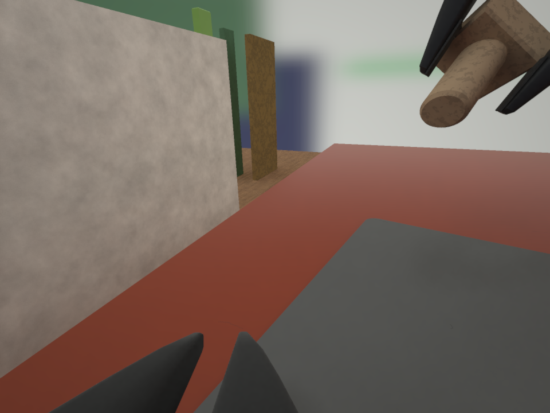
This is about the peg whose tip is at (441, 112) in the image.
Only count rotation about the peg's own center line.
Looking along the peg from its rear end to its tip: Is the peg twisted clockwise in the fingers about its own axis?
no
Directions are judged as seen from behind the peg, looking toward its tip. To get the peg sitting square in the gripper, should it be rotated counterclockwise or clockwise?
clockwise
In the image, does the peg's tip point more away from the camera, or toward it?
toward
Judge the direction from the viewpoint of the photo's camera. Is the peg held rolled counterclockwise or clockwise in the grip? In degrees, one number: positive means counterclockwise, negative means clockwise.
-19.4
